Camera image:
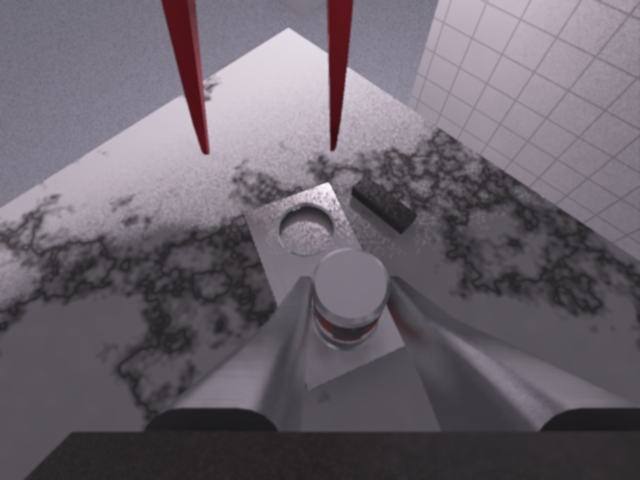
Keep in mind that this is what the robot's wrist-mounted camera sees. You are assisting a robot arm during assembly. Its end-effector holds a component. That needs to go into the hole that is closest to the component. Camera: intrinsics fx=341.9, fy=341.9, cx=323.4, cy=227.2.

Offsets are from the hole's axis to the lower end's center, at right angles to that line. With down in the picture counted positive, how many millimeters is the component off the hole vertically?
1.1 mm
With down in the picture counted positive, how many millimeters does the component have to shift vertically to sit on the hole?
-1.1 mm
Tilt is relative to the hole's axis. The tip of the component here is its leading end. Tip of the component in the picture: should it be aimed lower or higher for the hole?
higher
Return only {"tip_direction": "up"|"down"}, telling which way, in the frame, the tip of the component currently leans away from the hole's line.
{"tip_direction": "down"}
